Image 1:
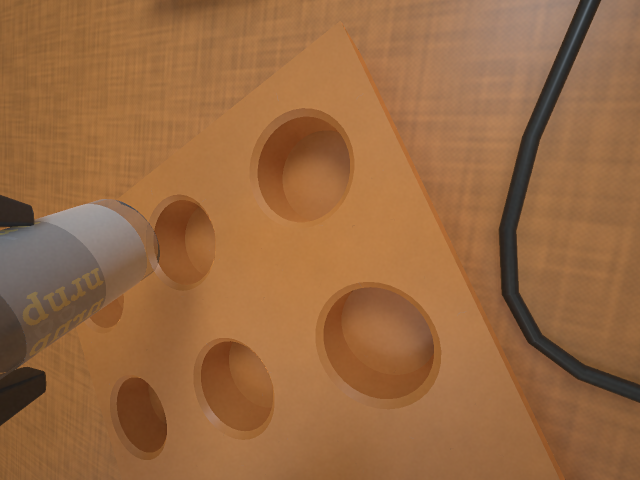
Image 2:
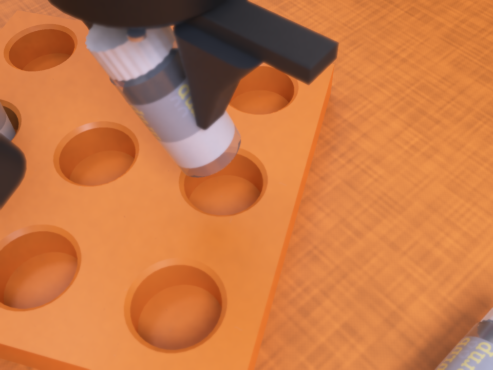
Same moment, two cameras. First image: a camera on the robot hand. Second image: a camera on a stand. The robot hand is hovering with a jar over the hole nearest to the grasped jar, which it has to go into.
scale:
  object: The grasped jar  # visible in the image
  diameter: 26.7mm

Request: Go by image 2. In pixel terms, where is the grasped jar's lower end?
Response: [211, 152]
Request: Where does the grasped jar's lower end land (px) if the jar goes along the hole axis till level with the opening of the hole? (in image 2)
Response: [215, 194]
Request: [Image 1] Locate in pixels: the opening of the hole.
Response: [178, 242]
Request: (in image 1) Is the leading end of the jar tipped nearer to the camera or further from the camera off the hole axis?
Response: Further
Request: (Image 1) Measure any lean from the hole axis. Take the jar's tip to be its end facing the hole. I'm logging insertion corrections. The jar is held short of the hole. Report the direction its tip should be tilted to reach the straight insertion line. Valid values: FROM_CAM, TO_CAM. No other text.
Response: TO_CAM
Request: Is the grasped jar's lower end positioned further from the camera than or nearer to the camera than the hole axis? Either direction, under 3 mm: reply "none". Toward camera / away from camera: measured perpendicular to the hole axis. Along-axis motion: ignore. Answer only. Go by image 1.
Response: Nearer
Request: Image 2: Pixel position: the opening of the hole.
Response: [223, 179]
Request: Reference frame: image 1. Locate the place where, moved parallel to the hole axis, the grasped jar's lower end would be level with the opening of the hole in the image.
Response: [193, 235]
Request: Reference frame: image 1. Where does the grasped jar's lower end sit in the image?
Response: [124, 239]
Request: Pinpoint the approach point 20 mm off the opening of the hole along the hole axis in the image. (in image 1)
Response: [130, 246]
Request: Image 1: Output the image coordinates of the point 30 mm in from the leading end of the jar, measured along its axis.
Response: [24, 288]
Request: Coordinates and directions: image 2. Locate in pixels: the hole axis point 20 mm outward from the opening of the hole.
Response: [220, 149]
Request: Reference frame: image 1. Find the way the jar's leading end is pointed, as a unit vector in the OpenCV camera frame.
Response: [0.19, -0.37, 0.91]
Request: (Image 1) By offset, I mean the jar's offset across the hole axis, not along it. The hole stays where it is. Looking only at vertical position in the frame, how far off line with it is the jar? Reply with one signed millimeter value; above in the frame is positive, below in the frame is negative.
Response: +2 mm
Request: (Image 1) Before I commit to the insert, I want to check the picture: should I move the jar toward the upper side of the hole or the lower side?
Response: Move it toward the lower side in the picture.
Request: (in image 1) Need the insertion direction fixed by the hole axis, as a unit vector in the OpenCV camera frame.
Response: [0.41, -0.05, 0.91]
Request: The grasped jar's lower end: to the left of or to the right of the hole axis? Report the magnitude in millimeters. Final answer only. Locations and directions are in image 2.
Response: Left, 4 mm
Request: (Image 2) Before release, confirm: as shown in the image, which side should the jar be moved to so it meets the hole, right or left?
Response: Right
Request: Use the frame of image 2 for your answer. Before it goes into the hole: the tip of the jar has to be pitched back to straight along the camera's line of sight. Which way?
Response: Away from the lens
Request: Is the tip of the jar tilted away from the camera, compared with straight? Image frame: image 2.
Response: No
